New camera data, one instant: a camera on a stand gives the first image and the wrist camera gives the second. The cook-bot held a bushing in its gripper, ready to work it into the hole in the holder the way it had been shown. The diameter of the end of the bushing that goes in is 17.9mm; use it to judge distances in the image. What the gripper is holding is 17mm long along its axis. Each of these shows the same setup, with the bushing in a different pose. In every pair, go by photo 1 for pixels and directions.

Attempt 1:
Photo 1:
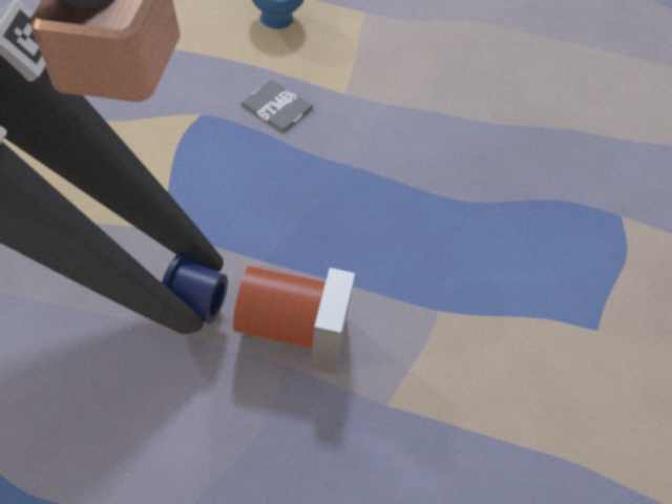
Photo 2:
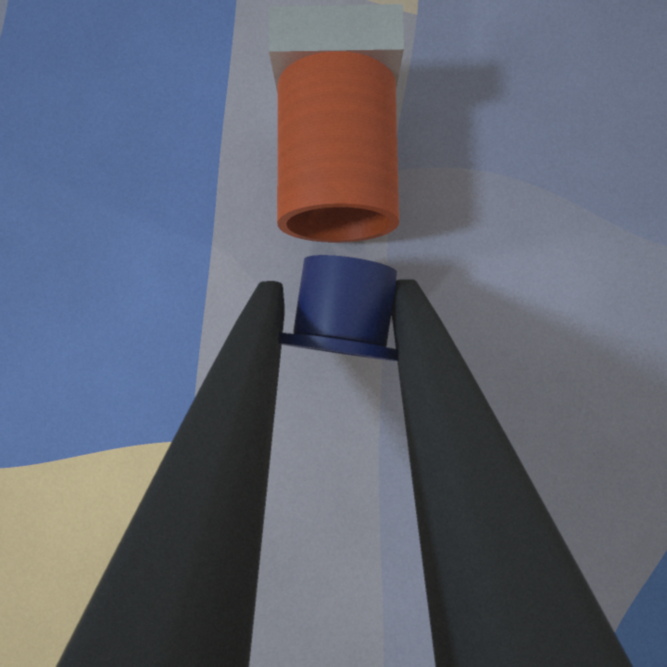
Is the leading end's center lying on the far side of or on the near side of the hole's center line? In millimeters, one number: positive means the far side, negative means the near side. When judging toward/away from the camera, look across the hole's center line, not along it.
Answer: -1.0
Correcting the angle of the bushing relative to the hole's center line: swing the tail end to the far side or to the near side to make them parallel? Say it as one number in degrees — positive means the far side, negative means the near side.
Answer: -7
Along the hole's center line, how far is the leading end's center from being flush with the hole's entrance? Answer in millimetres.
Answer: 8.1 mm

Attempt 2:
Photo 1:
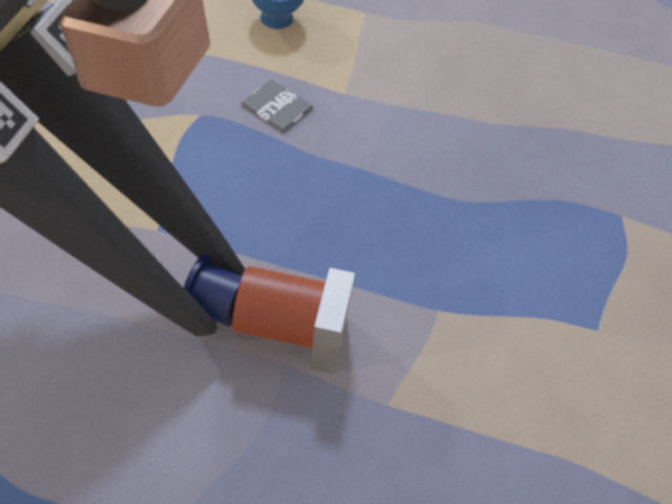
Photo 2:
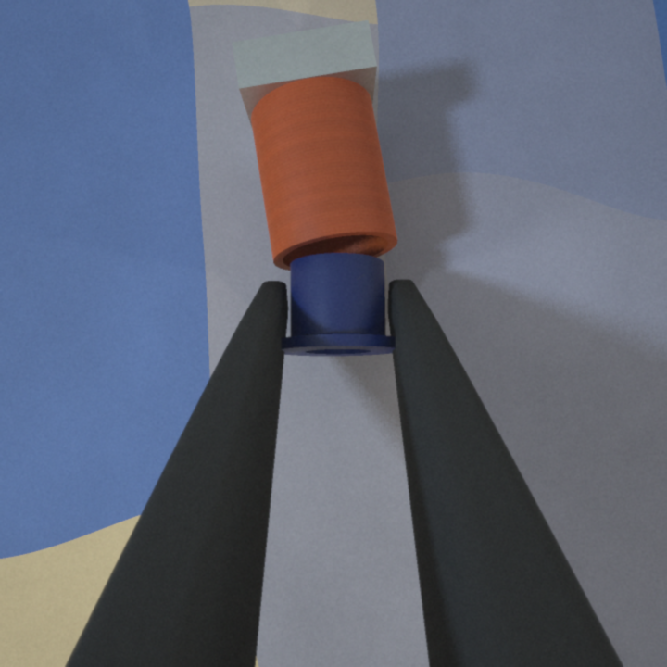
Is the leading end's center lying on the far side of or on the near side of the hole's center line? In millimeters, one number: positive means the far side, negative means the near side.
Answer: +2.6
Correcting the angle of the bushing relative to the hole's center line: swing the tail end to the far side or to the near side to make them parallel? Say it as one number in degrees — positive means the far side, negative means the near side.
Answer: -5
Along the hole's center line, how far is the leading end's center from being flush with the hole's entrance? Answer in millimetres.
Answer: 1.5 mm

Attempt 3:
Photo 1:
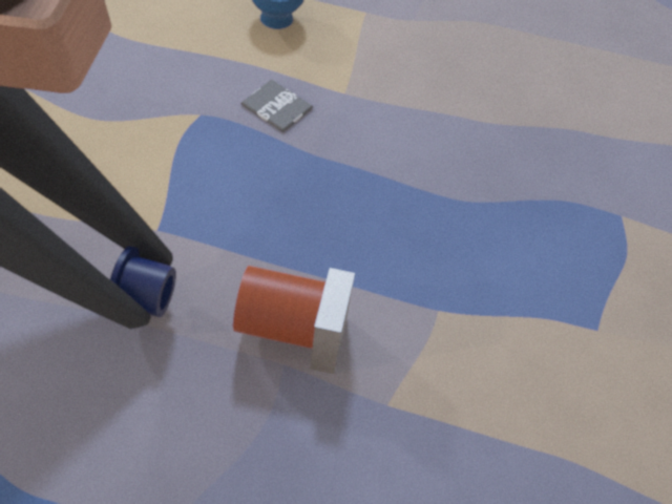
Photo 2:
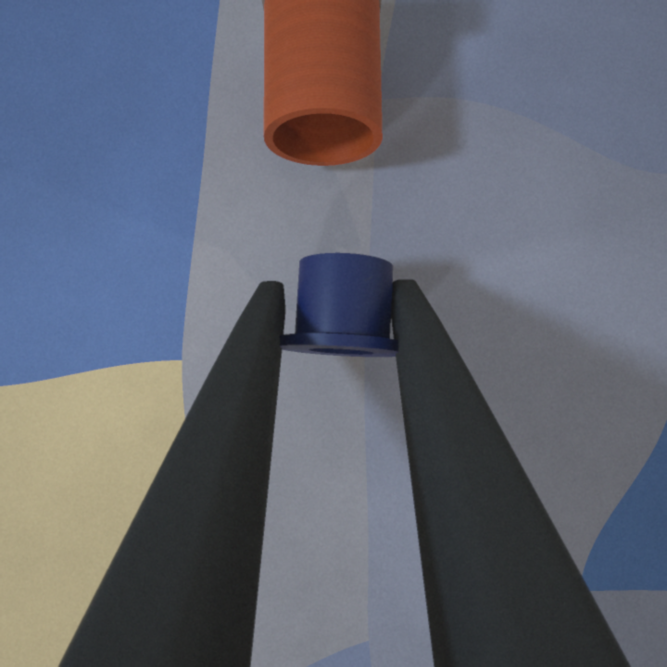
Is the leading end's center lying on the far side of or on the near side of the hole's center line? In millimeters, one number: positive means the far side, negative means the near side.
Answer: -2.4
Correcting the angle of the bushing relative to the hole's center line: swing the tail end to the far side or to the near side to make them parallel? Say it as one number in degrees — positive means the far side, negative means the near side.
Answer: -2
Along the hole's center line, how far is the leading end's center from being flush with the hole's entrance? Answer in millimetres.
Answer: 25.3 mm

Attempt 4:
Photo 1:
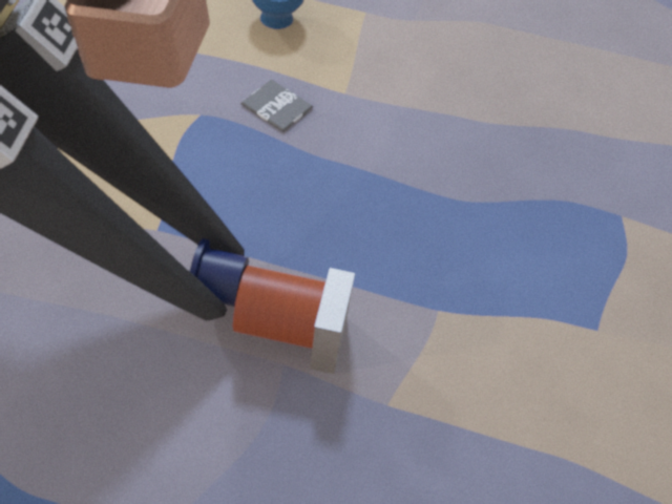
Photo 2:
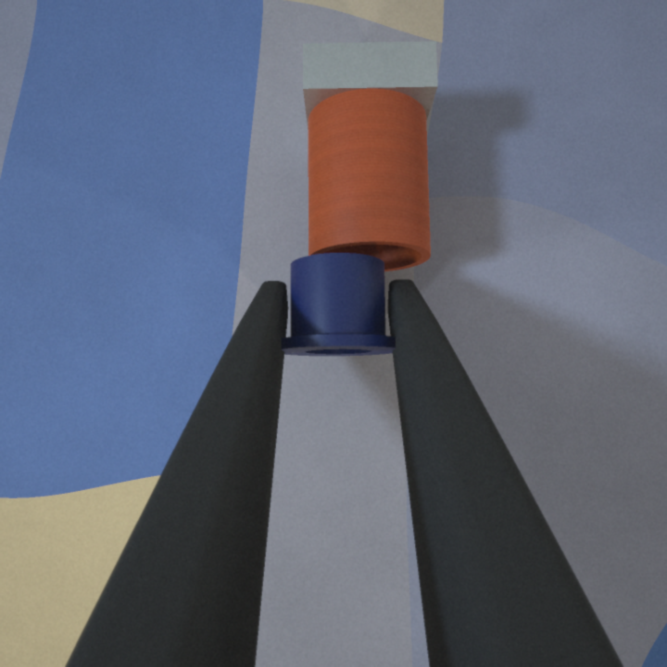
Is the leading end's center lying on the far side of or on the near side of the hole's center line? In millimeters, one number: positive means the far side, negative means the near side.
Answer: +2.8
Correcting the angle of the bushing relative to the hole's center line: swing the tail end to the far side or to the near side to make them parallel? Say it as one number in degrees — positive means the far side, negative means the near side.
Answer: 0
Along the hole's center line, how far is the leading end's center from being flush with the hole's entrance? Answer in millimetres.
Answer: 1.3 mm

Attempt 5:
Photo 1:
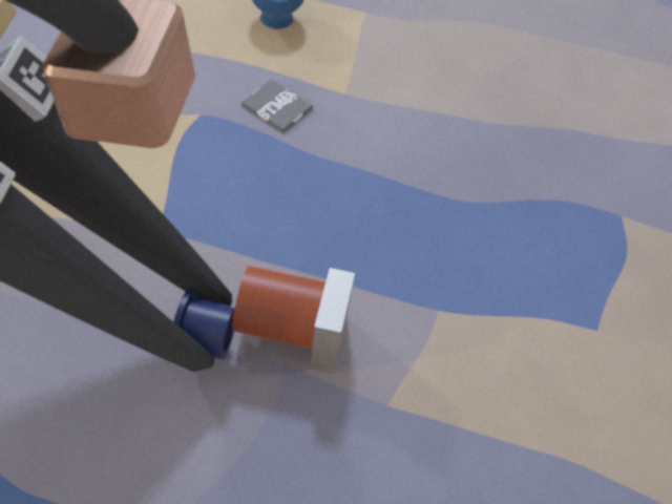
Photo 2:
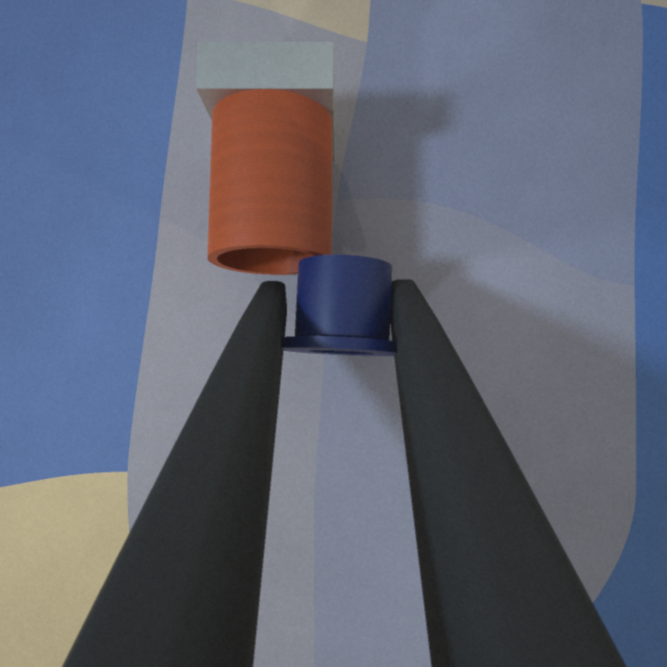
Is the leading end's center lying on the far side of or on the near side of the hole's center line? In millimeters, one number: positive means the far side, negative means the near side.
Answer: -6.7
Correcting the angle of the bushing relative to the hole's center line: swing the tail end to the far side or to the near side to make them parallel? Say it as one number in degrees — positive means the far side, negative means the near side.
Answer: -2
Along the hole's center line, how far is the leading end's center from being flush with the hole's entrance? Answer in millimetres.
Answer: 0.5 mm

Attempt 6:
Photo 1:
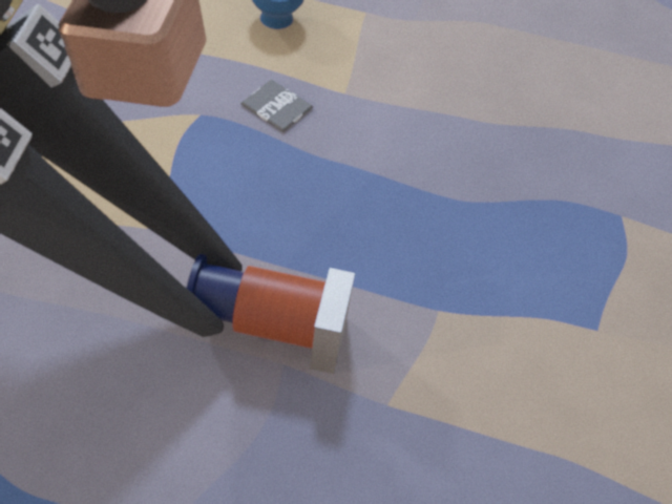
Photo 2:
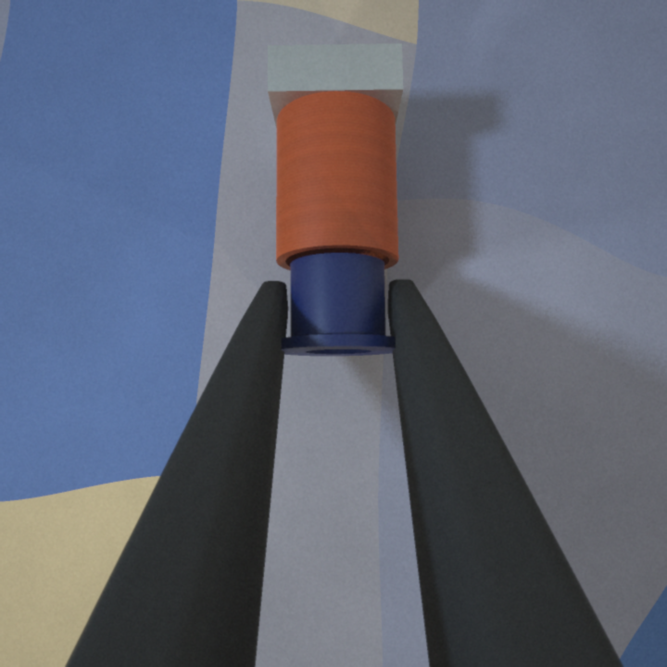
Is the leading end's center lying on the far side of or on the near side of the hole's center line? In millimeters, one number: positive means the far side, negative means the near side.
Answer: 0.0
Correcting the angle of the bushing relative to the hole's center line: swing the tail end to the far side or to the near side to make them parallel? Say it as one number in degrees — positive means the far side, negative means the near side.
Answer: 0
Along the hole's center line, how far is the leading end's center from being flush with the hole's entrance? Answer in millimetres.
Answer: 0.6 mm
